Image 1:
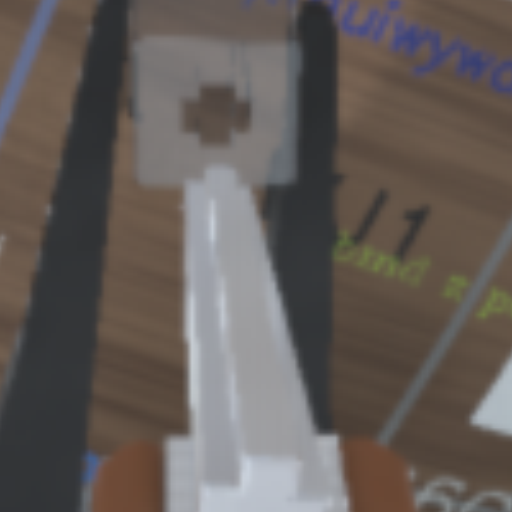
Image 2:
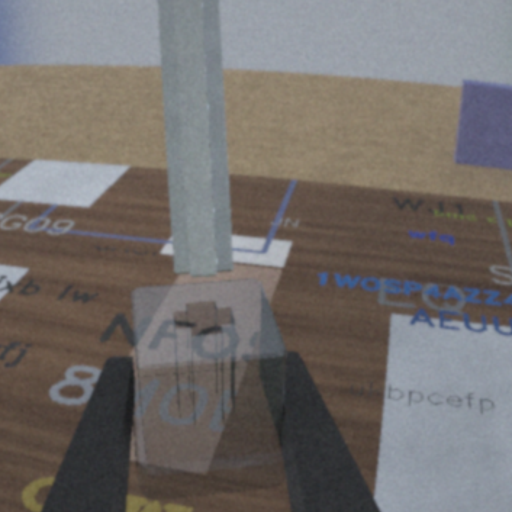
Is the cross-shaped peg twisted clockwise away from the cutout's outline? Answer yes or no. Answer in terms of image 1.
Yes
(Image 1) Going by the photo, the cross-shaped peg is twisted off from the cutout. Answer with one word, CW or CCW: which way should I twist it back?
CCW
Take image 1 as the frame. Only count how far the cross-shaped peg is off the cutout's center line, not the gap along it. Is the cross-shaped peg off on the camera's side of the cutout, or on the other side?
the other side
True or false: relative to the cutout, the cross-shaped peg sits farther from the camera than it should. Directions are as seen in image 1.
True
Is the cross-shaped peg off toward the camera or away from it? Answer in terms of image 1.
away
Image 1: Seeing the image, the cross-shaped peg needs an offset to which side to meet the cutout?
The right
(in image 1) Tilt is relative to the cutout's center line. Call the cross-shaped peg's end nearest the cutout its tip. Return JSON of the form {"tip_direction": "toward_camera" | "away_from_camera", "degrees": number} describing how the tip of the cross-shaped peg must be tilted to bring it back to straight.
{"tip_direction": "toward_camera", "degrees": 17.7}
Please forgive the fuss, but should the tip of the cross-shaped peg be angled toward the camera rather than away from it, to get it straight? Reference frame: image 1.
Yes
